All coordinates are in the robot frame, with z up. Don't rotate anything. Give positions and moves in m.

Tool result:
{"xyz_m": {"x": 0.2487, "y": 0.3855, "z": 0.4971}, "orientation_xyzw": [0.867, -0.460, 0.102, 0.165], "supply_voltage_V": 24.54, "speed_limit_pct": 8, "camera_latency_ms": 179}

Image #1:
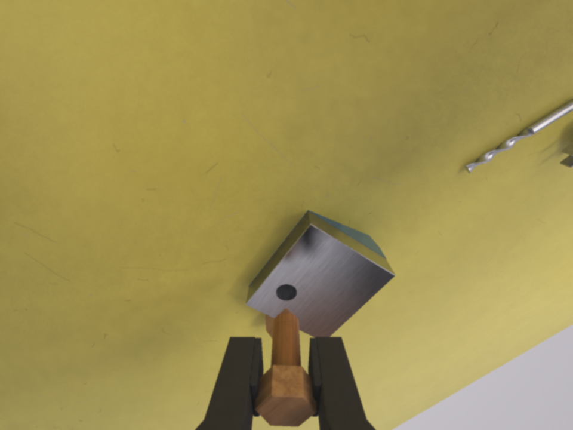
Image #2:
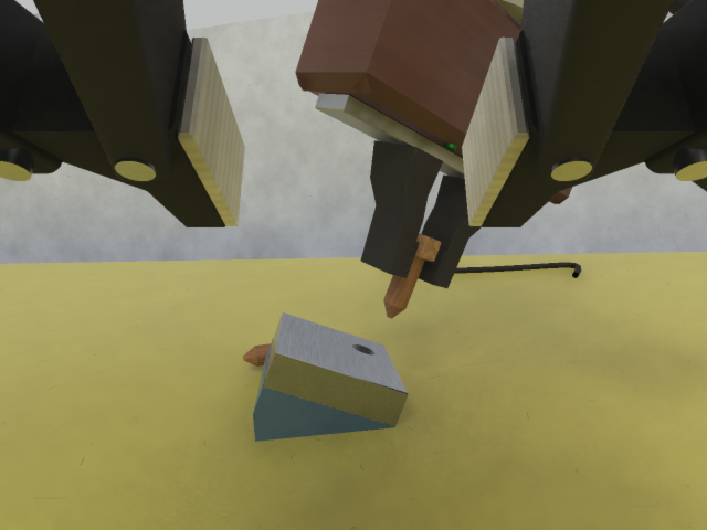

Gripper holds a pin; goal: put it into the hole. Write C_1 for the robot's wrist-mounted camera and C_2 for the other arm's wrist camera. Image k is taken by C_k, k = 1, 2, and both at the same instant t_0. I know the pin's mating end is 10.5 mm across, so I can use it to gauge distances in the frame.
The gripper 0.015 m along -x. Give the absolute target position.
{"x": 0.2337, "y": 0.3855, "z": 0.4971}
